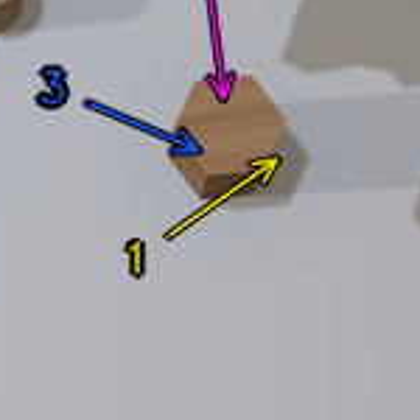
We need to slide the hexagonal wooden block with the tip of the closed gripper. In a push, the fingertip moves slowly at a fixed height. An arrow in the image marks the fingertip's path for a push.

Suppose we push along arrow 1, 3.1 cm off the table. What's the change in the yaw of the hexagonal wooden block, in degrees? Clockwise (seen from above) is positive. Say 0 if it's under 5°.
-51

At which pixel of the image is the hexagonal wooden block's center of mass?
(225, 139)

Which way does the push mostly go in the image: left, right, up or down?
right

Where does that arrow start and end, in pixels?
From (168, 236) to (275, 160)
